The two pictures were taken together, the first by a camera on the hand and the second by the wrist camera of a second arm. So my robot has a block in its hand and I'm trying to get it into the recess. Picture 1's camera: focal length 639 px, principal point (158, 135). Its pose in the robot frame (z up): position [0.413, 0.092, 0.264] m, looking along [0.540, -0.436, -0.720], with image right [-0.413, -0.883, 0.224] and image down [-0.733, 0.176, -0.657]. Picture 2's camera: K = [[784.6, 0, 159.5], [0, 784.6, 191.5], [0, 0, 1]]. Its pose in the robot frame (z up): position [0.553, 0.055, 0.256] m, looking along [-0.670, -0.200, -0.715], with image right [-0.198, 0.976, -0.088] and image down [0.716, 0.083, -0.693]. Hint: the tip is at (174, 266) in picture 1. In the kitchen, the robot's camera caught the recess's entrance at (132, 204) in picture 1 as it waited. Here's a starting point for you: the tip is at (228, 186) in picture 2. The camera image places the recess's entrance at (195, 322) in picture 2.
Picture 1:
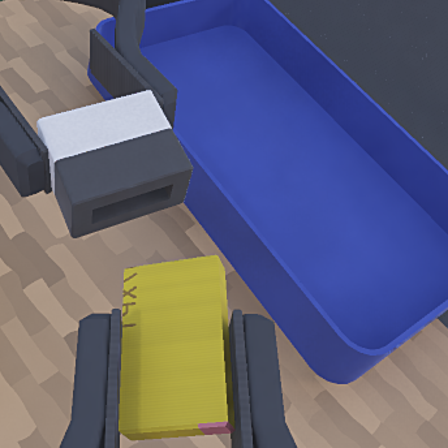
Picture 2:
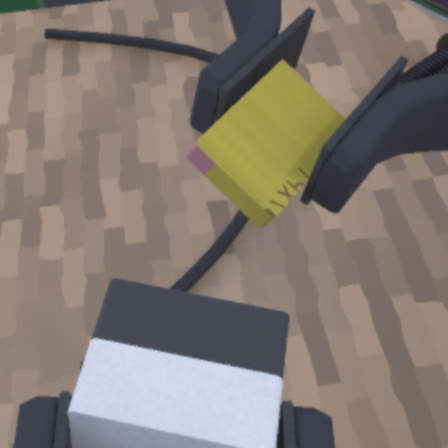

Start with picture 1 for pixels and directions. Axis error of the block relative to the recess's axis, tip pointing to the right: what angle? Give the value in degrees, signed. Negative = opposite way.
23

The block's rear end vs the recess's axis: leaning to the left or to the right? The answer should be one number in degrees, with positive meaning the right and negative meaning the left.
-23

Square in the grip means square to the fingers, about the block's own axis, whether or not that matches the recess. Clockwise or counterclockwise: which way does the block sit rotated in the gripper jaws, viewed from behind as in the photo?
Counterclockwise

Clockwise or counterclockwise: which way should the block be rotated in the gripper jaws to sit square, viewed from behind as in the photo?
Clockwise

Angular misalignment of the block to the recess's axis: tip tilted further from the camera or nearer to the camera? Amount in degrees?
further, 9 degrees

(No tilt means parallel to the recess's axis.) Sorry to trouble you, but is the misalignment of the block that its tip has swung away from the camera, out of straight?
Yes

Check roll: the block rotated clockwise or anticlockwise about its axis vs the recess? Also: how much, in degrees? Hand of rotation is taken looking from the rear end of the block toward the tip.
anticlockwise, 24 degrees

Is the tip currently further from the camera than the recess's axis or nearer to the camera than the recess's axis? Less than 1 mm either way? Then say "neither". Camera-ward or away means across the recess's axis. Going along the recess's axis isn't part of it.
nearer
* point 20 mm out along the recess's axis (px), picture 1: (169, 282)
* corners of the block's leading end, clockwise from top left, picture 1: (127, 267), (215, 254), (221, 265), (135, 277)
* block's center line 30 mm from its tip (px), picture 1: (176, 433)
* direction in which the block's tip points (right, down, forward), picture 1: [0.00, -0.78, 0.62]
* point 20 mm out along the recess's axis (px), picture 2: (214, 233)
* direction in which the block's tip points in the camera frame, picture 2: [-0.59, 0.57, -0.58]
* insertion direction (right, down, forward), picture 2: [-0.20, 0.69, -0.70]
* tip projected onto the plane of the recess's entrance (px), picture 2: (208, 282)
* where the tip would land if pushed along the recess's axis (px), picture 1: (132, 179)
